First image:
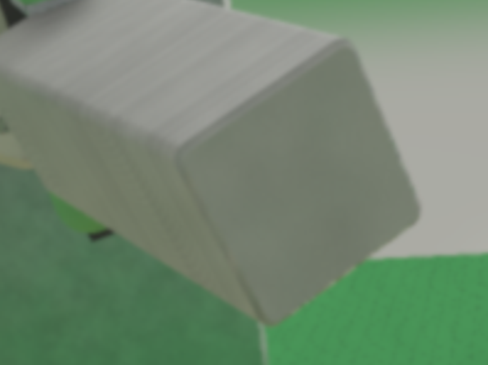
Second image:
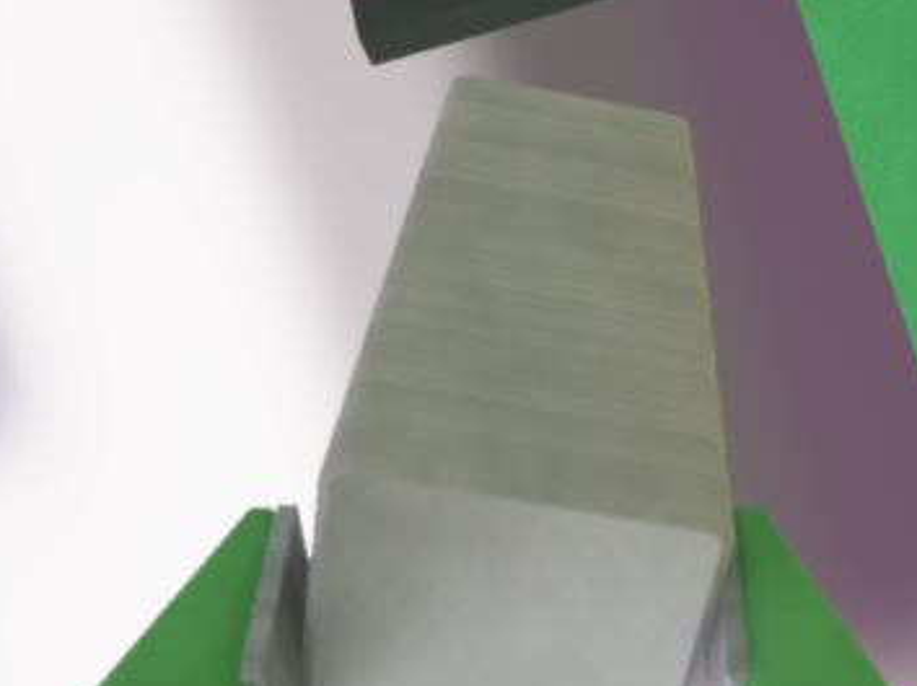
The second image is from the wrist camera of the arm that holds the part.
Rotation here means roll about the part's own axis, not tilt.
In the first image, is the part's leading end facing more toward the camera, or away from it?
toward
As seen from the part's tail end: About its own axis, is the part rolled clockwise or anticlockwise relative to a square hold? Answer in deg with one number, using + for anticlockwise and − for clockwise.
-10.6
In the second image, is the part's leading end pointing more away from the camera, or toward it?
away
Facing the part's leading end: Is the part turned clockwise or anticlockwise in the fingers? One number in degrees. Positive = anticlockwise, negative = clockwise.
10.6
